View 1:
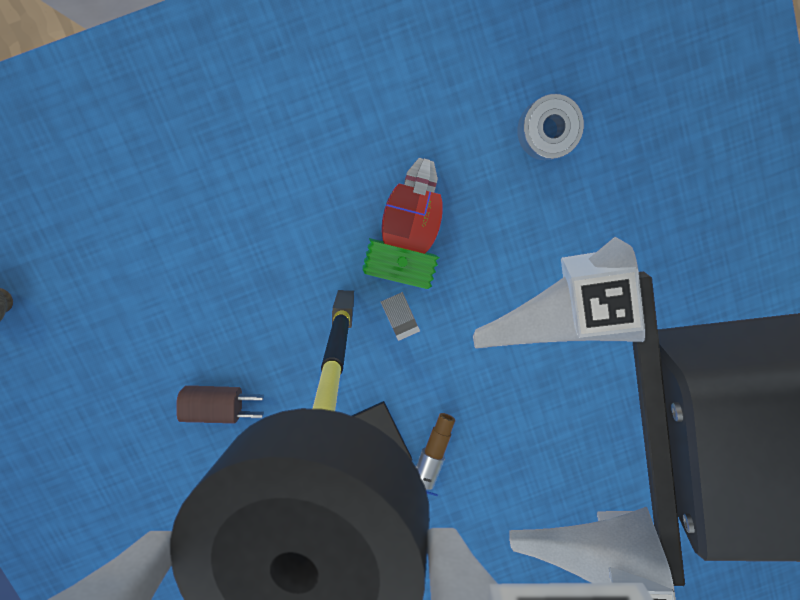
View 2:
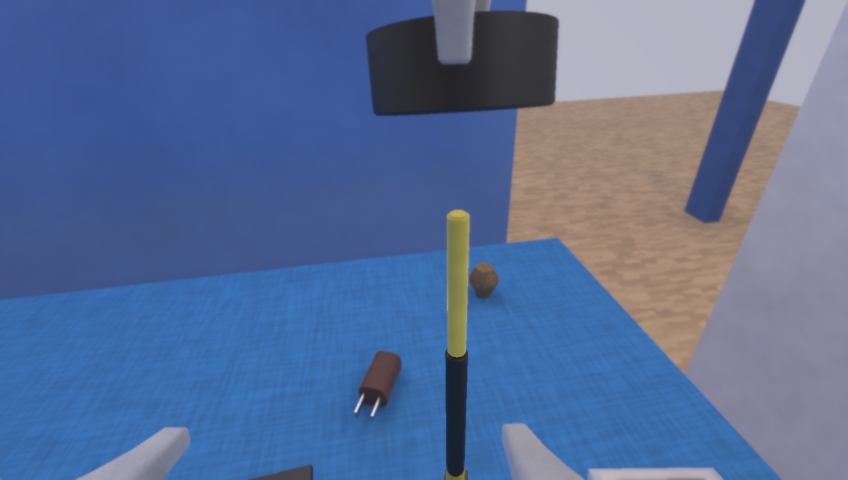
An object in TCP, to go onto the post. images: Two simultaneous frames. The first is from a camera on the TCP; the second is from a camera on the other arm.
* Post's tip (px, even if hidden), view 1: (318, 439)
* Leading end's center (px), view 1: (321, 505)
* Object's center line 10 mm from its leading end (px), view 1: (307, 540)
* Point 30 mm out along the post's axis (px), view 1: (304, 507)
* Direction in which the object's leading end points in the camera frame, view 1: [0.11, -0.25, 0.96]
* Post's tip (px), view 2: (458, 213)
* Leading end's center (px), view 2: (461, 110)
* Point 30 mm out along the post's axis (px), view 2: (459, 111)
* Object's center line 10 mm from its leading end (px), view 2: (460, 67)
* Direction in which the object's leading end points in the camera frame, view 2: [0.06, 0.94, 0.33]
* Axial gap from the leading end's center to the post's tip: 31.1 mm
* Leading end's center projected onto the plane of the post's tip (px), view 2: (460, 219)
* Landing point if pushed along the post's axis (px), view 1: (331, 435)
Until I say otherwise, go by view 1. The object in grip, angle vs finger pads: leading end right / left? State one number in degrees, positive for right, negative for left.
6
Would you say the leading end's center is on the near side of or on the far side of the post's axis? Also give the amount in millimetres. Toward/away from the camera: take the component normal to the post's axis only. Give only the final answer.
Near side, 1.7 mm
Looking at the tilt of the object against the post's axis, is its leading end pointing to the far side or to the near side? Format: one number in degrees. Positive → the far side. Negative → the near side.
-5
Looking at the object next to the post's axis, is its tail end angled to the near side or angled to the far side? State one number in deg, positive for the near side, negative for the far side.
-5
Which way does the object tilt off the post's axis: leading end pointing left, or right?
Right
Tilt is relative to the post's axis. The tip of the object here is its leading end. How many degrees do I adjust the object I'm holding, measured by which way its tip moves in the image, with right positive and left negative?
-10°
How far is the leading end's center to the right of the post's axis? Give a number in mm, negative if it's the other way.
3.4
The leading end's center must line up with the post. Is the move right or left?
Left
